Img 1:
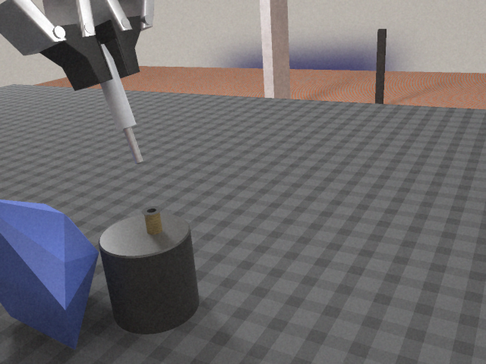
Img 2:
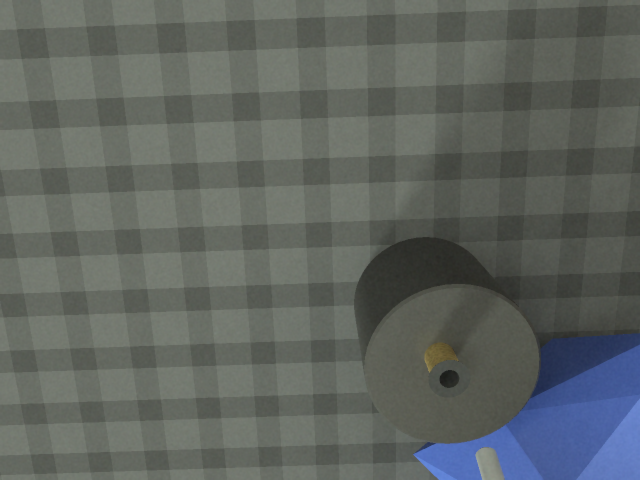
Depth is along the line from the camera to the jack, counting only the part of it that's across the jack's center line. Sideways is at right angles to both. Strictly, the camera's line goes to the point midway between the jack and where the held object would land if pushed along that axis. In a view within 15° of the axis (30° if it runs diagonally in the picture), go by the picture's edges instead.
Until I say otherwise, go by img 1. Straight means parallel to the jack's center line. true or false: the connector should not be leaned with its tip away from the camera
false
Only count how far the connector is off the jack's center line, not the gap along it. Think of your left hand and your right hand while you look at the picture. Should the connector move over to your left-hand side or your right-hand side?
It should move over to the right-hand side.
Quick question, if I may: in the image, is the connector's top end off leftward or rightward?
It is off 10° leftward.
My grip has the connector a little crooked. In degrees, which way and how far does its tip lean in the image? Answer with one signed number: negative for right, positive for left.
-10°
